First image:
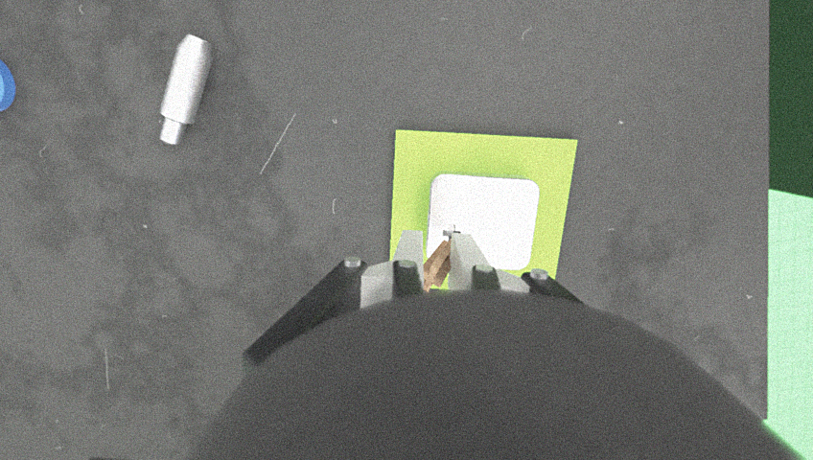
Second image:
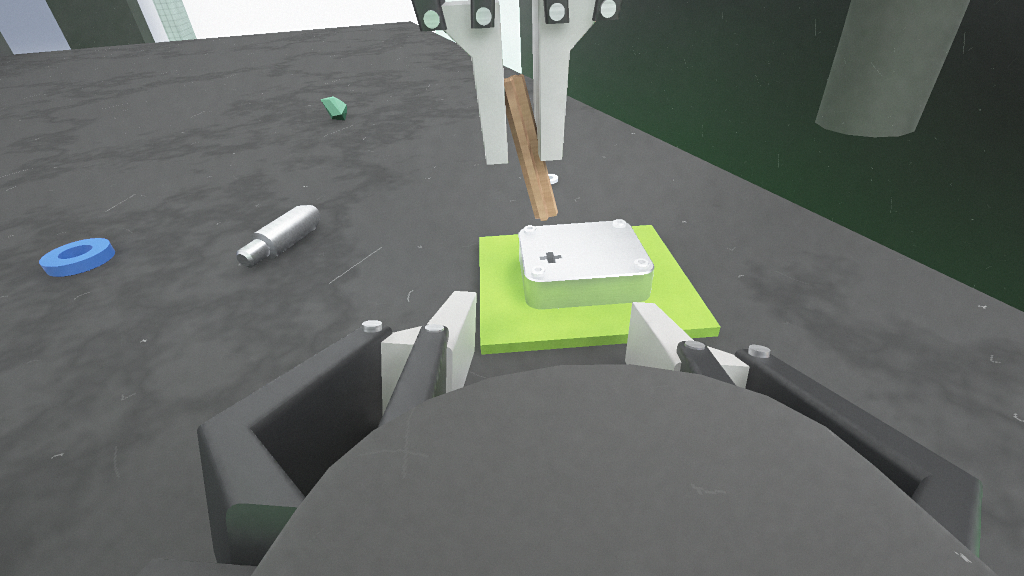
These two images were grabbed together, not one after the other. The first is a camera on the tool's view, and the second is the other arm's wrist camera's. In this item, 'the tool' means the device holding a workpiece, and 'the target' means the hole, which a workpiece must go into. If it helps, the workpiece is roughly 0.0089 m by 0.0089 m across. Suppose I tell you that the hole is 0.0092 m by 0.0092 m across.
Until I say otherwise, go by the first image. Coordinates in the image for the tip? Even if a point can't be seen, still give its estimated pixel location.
(451, 245)
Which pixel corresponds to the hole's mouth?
(451, 233)
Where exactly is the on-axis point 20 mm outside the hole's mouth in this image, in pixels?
(455, 246)
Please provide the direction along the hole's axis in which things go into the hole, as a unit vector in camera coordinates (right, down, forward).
[0.04, -0.26, 0.97]
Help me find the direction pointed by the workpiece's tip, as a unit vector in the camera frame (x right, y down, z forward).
[0.26, -0.16, 0.95]
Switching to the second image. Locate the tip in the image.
(546, 216)
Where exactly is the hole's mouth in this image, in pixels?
(550, 257)
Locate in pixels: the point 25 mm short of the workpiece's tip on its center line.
(530, 155)
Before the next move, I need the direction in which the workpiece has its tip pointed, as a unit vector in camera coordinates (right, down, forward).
[0.27, 0.83, 0.49]
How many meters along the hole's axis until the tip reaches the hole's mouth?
0.0188 m
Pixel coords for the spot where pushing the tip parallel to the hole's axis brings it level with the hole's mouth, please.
(547, 257)
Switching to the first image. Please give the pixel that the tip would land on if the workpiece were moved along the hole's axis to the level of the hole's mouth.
(448, 233)
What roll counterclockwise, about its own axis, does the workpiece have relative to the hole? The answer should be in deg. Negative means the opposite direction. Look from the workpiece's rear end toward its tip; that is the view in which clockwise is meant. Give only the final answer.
-19
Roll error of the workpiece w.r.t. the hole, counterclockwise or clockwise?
Clockwise
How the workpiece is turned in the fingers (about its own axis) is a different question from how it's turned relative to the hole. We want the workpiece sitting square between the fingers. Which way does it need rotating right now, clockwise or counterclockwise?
It needs rotating counterclockwise, by 20°.
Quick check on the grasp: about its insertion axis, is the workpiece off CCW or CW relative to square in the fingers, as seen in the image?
CW
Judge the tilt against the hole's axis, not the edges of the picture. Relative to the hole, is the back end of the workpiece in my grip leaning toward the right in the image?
No
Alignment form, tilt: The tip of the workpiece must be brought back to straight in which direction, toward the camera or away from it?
The tip must be brought back 9° toward the camera.
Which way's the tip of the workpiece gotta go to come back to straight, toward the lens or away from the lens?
Toward
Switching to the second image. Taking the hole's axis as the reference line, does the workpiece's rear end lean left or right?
Left
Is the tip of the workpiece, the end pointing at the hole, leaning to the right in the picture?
Yes
